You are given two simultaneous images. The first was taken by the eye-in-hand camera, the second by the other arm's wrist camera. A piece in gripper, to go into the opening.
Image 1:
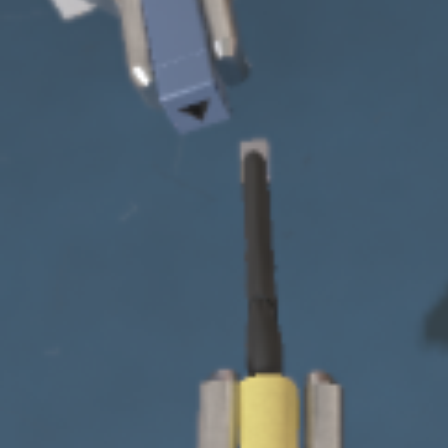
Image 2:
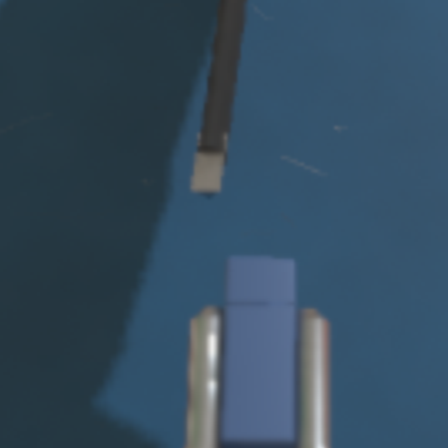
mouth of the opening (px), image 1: (196, 109)
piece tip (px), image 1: (254, 146)
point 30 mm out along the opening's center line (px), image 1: (231, 280)
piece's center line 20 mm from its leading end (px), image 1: (259, 252)
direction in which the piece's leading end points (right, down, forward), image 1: [-0.06, -0.83, 0.55]
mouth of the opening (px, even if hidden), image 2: (260, 272)
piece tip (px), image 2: (206, 193)
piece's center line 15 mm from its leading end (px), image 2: (220, 92)
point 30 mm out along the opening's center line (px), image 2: (263, 85)
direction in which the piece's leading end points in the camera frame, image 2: [-0.12, 0.98, -0.15]
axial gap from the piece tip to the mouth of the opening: 10.9 mm
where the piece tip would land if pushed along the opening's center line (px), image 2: (203, 266)
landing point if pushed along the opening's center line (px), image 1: (240, 88)
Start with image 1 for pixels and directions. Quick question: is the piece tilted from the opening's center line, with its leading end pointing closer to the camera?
no
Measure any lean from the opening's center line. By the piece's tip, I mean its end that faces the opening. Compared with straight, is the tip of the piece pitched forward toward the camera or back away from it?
The tip is pitched back away from the camera.
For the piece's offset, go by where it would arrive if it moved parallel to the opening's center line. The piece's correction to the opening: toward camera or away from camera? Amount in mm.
Away from camera, 2.5 mm.
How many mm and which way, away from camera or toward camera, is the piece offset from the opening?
2.5 mm toward the camera.
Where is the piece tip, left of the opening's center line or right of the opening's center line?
right
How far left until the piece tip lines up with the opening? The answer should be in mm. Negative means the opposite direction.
7.0
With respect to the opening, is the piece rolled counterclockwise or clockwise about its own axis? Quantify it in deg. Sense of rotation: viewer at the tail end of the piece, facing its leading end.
Hard to tell from this view: probably between 32 degrees clockwise and 19 degrees counterclockwise. I'd look again from closer, or from another side.
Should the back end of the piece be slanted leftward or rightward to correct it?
It should be slanted rightward.
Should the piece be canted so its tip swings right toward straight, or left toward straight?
Left
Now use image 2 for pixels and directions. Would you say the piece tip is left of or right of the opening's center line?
left
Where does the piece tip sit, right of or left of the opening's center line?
left
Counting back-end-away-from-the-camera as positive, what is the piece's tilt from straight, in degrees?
-12 degrees
